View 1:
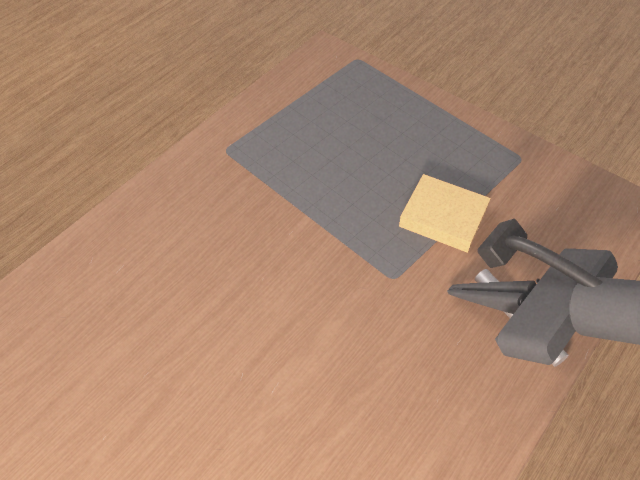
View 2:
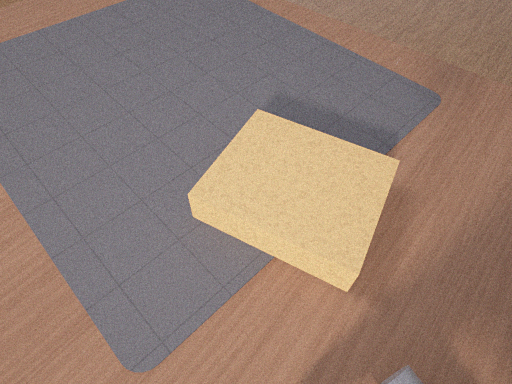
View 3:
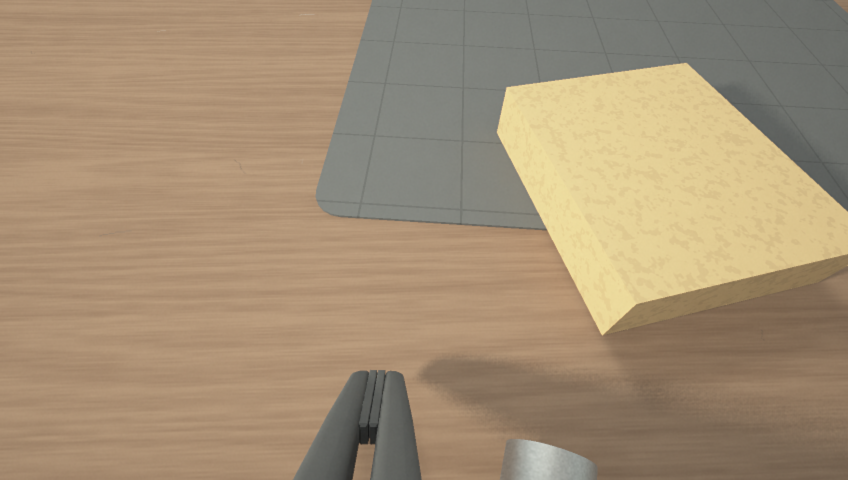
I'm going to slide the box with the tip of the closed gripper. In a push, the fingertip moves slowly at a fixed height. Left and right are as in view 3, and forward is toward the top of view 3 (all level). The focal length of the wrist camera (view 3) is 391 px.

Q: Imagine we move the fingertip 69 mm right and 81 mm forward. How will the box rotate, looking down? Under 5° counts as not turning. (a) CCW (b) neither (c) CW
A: c
